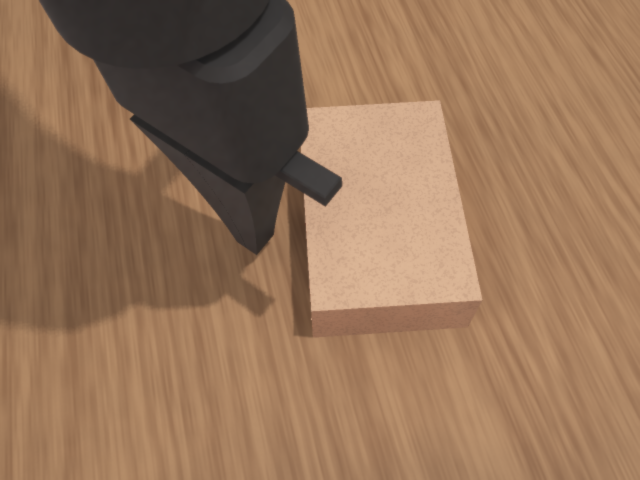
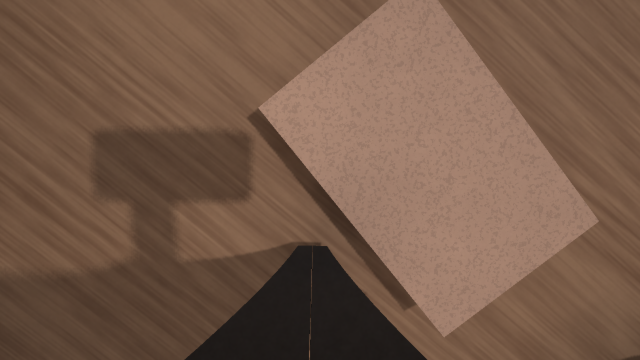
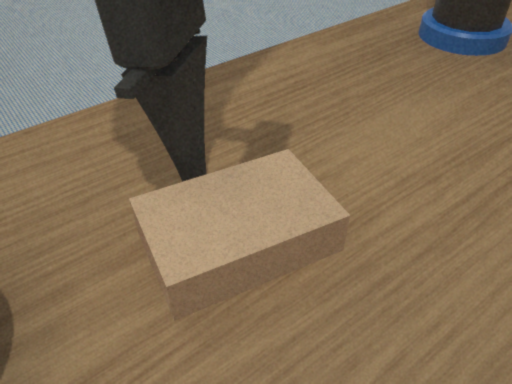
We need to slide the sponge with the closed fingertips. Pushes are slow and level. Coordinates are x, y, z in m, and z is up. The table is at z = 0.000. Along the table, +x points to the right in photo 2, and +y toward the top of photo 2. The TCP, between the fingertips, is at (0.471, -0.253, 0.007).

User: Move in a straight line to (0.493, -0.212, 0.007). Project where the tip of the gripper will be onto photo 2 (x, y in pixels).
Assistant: (366, 156)

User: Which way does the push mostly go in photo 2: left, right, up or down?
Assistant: up

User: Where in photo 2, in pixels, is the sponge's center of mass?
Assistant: (420, 163)

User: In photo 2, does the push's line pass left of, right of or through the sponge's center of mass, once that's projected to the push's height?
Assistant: Left of it

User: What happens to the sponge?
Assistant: It slides, and turns clockwise by about 20° (seen from above).
